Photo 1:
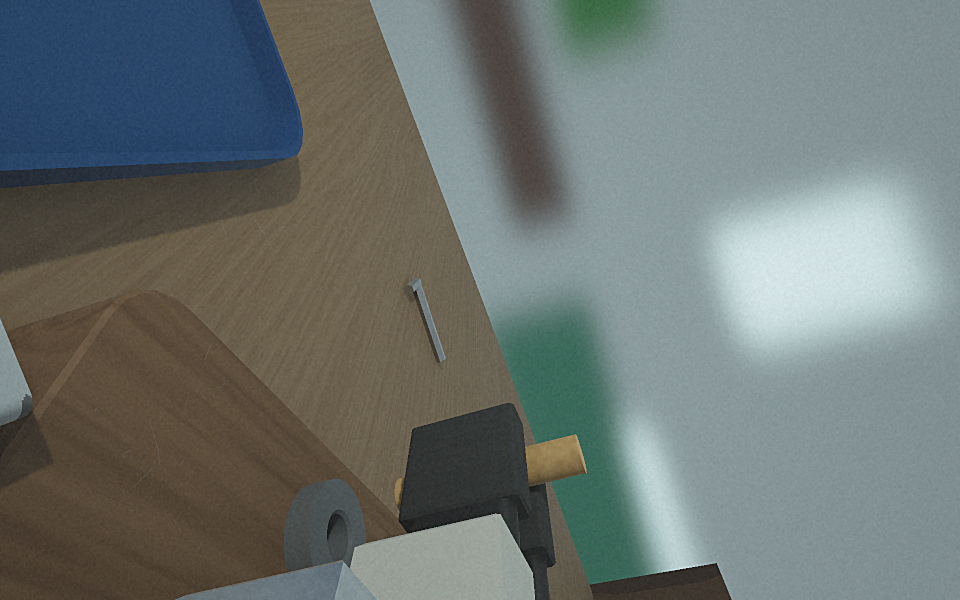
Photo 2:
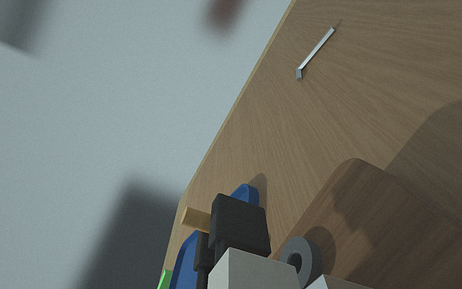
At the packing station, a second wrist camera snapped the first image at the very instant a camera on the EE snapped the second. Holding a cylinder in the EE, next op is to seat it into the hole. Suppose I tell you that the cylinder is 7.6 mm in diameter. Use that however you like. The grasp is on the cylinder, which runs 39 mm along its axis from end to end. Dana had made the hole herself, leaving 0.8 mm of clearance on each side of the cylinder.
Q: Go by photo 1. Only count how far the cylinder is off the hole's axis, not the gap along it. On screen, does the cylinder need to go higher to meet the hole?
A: No

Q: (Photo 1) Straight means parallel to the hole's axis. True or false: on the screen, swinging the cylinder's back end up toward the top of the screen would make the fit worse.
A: True

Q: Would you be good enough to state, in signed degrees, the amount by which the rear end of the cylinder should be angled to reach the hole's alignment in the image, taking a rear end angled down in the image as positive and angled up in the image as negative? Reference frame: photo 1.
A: +2°

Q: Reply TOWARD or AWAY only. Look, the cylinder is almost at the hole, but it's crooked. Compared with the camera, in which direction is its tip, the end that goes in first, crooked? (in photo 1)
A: AWAY

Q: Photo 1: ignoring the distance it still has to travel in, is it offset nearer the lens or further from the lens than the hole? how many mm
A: further from the lens, 3.9 mm

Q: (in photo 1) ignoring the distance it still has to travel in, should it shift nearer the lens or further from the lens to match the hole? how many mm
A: nearer the lens, 3.9 mm

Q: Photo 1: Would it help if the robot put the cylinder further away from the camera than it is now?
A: No
